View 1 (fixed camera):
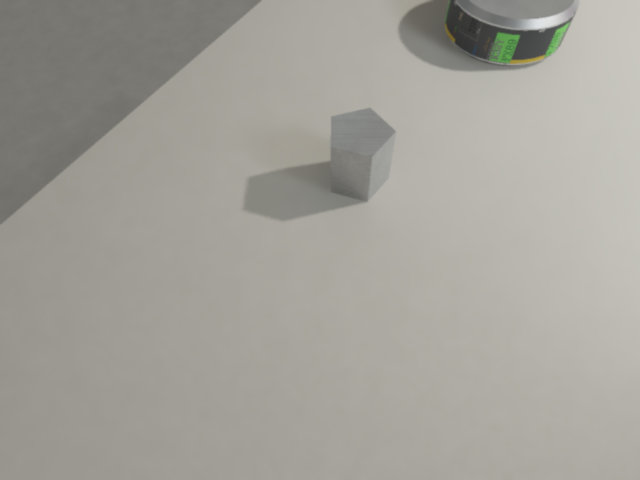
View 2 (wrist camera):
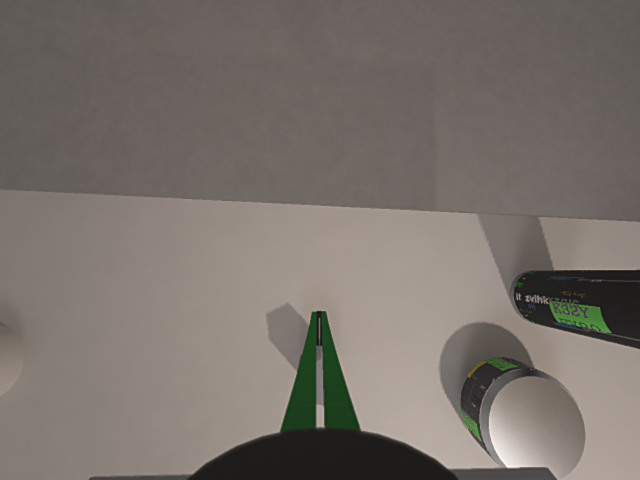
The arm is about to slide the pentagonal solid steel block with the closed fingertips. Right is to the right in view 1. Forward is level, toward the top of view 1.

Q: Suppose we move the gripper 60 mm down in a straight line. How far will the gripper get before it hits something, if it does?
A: All the way
